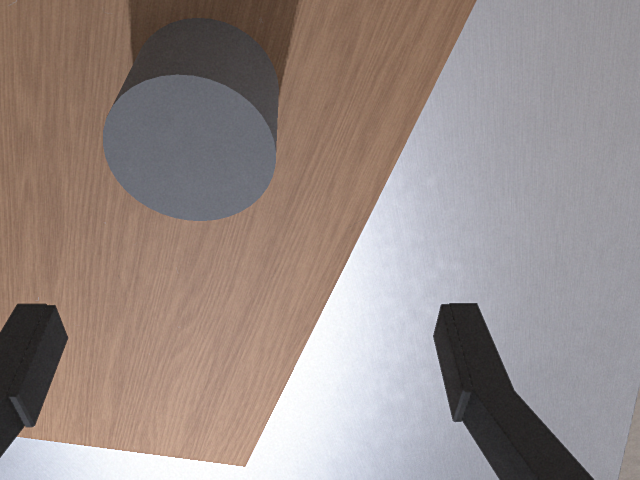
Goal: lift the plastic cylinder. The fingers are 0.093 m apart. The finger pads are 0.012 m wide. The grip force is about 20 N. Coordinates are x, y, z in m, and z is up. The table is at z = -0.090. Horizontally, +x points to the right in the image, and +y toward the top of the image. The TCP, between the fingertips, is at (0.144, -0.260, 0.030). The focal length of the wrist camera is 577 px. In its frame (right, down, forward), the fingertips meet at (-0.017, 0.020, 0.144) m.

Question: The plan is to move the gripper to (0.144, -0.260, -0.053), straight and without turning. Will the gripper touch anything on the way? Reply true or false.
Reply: true

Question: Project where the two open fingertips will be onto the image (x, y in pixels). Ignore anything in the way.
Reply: (133, 143) and (393, 146)

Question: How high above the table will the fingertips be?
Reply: 0.037 m
